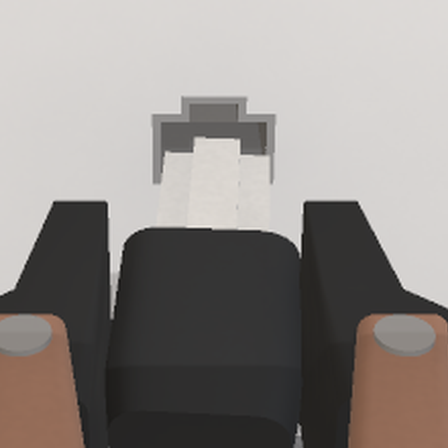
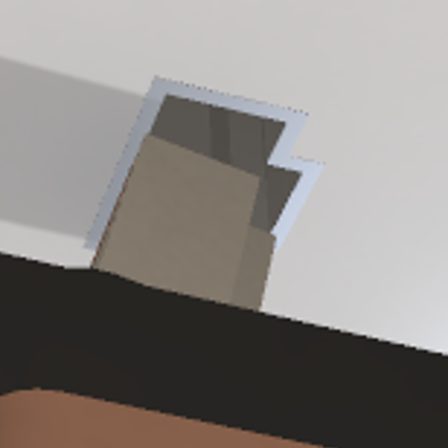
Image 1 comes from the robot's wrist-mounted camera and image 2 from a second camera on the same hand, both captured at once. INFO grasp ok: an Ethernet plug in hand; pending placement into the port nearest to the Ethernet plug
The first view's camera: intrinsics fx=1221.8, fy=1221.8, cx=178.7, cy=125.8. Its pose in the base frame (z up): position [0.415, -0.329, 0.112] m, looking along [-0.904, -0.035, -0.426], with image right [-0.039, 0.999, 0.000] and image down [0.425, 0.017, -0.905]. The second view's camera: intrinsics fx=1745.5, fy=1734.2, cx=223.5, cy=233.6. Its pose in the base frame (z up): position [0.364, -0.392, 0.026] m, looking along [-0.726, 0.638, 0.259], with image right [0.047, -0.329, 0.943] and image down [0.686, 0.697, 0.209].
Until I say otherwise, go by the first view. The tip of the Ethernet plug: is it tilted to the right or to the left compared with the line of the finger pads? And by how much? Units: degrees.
3.8 degrees right
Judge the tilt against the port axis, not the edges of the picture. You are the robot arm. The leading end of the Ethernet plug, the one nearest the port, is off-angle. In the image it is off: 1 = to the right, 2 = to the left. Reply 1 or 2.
1
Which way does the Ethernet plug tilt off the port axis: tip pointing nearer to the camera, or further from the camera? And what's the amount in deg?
12.8 degrees nearer
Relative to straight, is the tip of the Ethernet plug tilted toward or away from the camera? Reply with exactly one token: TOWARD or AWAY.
TOWARD
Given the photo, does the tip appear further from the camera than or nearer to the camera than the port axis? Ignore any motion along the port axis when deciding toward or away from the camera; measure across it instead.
Further
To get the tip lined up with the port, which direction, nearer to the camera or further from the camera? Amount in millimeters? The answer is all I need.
1.3 mm nearer
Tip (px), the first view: [217, 175]
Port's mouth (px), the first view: [213, 149]
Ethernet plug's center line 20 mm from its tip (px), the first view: [208, 306]
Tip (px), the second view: [169, 229]
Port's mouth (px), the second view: [192, 183]
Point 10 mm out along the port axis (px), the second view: [196, 312]
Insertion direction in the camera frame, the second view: [-0.03, -0.71, 0.70]
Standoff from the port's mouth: 3.9 mm
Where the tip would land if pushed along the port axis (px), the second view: [168, 182]
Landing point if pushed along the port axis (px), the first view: [216, 159]
